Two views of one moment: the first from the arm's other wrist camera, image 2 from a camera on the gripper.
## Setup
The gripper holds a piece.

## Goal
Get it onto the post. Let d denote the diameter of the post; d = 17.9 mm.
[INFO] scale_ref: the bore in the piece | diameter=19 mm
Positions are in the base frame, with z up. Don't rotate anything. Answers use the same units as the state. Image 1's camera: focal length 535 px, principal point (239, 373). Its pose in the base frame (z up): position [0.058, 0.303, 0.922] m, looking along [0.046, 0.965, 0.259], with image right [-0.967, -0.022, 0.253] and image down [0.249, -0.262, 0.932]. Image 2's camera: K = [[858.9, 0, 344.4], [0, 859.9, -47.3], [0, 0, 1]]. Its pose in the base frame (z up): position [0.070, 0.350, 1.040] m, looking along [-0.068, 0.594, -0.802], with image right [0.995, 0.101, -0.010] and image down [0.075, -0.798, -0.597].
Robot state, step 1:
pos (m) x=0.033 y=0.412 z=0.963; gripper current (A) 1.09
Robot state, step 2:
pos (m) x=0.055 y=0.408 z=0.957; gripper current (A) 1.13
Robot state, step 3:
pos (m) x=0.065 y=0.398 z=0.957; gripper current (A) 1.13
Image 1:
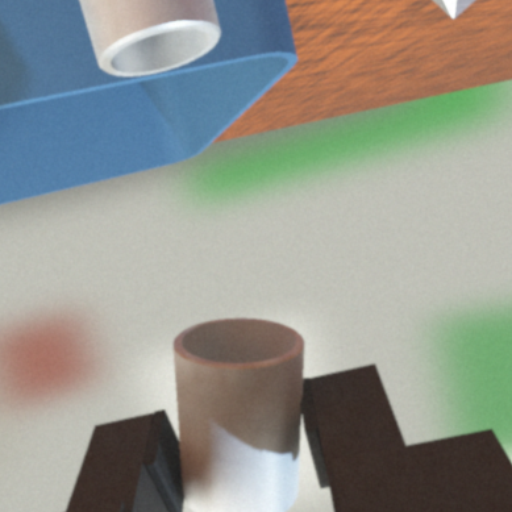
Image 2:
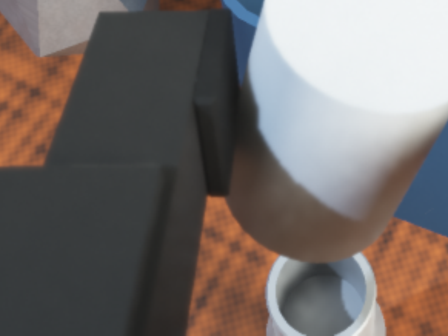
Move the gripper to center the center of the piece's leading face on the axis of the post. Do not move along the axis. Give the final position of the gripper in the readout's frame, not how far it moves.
x=0.065 y=0.397 z=0.957

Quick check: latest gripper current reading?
1.13 A

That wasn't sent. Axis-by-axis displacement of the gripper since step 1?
x=0.032 y=-0.014 z=-0.006
